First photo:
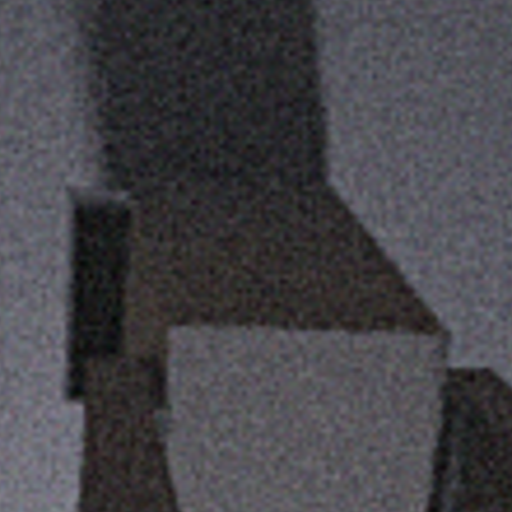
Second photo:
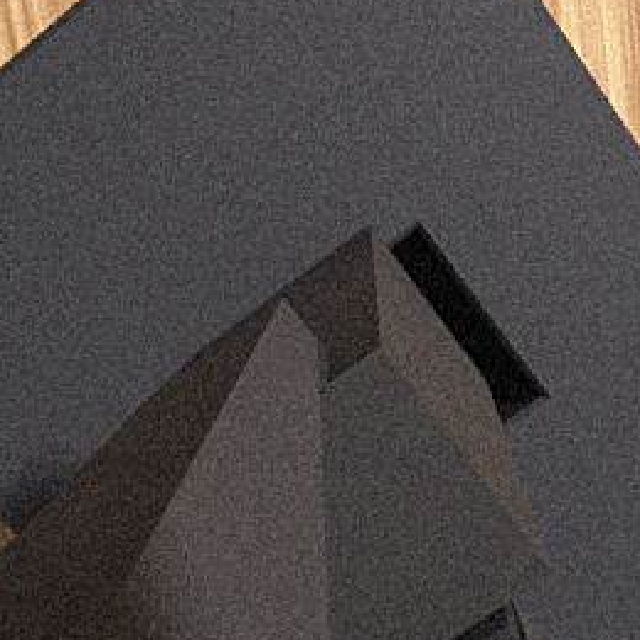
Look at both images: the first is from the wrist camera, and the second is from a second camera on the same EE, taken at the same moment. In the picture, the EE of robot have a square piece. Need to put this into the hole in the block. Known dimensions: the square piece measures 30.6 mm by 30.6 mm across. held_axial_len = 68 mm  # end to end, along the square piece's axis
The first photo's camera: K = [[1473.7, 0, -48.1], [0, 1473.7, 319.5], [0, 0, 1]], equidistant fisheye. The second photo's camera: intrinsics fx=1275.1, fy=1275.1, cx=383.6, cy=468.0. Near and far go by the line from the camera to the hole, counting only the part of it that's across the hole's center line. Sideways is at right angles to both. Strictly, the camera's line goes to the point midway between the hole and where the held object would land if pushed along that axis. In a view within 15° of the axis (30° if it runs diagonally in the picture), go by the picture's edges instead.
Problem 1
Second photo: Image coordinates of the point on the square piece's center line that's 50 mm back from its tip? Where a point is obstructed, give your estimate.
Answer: [349, 481]
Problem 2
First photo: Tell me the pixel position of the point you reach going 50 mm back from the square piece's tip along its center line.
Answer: [275, 401]
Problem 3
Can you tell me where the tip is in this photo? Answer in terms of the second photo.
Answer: [349, 363]
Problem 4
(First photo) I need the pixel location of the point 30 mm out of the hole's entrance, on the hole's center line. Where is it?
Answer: [202, 368]
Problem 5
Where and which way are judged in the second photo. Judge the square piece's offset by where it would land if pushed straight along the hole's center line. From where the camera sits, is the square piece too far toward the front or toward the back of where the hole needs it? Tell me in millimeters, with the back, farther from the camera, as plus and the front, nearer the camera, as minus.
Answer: -3.5 mm
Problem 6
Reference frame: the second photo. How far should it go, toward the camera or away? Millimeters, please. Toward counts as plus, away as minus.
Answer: -3.5 mm
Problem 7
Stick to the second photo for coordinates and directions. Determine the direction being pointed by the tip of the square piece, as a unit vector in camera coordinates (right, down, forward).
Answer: [-0.03, -0.35, 0.94]
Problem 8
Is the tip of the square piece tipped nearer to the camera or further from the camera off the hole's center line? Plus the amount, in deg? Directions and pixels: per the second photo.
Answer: nearer, 1°
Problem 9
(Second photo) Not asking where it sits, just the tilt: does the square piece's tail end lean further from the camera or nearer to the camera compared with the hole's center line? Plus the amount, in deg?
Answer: further, 1°
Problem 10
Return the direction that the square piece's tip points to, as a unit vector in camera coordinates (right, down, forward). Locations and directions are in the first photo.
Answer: [0.06, -0.32, 0.95]
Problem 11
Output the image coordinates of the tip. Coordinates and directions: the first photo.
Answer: [226, 280]
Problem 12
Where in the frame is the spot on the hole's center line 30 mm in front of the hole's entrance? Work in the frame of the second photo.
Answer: [402, 439]
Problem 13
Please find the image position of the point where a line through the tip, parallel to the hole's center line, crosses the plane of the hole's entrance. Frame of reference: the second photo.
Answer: [349, 359]
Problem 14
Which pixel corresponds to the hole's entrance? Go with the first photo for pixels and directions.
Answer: [179, 298]
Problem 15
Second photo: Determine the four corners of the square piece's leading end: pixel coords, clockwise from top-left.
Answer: [208, 343], [370, 223], [487, 383], [329, 492]
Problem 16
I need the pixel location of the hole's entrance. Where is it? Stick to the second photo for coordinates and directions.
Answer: [395, 378]
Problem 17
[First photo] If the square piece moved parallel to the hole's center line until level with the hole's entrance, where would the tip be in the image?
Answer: [224, 276]
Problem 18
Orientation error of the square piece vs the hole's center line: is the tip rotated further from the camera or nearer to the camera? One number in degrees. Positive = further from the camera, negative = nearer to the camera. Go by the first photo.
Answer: +1
